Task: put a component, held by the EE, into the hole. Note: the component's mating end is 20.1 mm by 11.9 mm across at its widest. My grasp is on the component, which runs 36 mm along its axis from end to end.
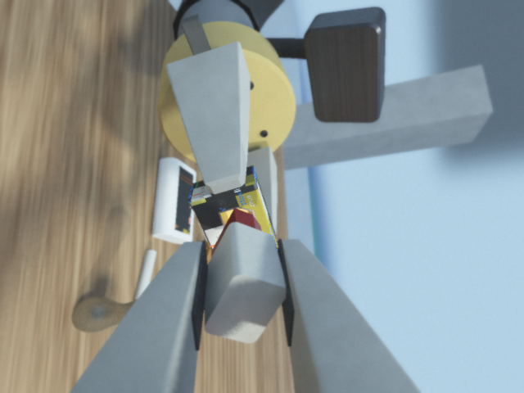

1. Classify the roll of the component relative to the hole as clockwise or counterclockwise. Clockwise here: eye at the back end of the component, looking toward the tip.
Clockwise

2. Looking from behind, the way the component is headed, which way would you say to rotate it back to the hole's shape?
Counterclockwise.

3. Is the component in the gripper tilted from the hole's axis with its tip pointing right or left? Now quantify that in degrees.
Left, 3 degrees

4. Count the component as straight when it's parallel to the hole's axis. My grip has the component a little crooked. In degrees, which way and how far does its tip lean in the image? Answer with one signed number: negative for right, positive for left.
3°

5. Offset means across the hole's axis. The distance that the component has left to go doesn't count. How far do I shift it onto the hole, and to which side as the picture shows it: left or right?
2.0 mm to the right

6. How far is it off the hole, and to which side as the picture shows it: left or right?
2.0 mm to the left

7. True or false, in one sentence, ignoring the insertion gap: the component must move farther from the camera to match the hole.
True, it must move farther from the camera.

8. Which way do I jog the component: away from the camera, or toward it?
away

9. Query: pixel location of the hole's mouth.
x=242, y=229

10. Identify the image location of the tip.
x=237, y=235

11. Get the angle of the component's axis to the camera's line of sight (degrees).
34 degrees

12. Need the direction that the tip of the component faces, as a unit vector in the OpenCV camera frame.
[-0.13, -0.45, 0.89]

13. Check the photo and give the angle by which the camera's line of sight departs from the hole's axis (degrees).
34 degrees

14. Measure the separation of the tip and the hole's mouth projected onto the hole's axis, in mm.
11.4 mm

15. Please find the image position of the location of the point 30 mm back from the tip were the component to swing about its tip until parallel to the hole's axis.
x=237, y=296

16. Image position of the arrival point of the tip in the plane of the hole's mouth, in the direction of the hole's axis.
x=237, y=218
